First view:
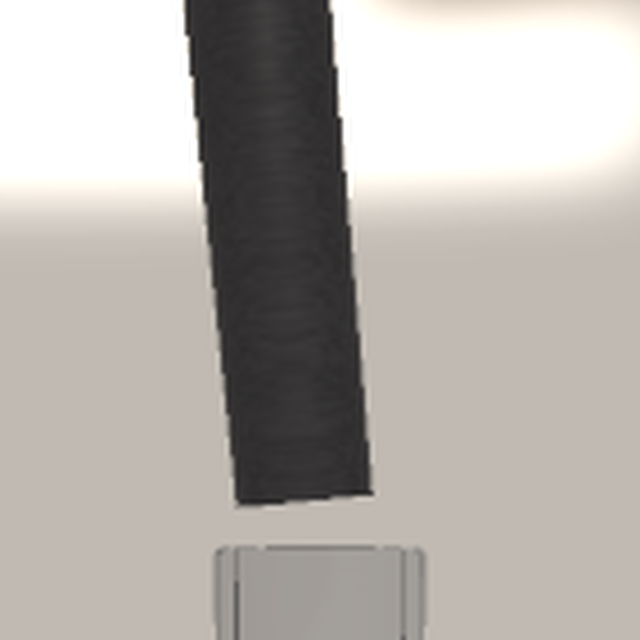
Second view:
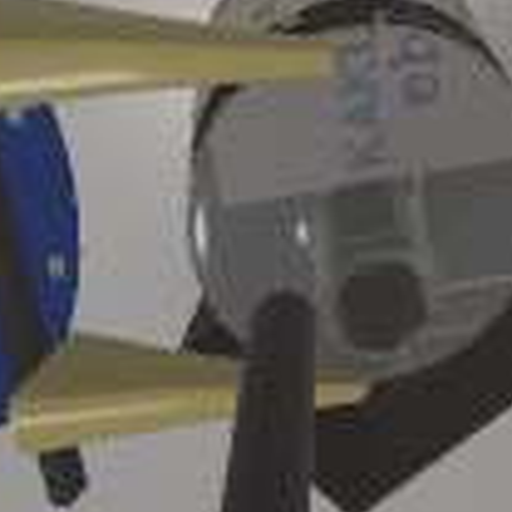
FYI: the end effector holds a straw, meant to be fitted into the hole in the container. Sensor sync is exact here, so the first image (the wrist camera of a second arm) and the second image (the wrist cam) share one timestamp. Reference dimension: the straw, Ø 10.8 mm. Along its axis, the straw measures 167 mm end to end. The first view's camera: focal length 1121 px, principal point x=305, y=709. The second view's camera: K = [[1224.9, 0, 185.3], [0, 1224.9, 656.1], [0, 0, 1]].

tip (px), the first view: x=304, y=501
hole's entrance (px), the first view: x=319, y=547
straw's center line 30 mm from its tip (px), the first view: x=265, y=89
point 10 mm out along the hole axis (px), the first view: x=320, y=438
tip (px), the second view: x=283, y=324
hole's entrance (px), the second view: x=382, y=307
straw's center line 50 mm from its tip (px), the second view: x=268, y=471
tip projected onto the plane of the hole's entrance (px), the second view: x=282, y=314
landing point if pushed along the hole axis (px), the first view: x=304, y=544
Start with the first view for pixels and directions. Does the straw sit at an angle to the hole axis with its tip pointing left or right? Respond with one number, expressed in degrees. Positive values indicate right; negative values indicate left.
6
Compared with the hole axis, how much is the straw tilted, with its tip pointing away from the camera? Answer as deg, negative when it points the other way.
3
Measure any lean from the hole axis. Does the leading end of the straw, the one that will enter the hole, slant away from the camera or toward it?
away
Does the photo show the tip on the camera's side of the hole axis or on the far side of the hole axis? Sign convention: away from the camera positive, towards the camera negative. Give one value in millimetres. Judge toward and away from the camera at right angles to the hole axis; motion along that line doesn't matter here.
-16
